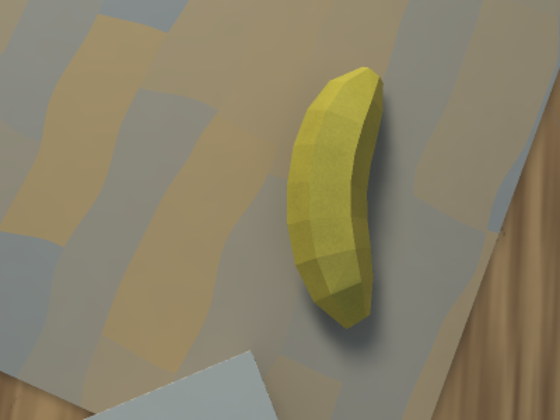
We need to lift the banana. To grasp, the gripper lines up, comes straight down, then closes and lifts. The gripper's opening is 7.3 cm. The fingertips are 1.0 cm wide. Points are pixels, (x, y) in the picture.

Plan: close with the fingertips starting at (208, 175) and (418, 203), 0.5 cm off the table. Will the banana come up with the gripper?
Yes.
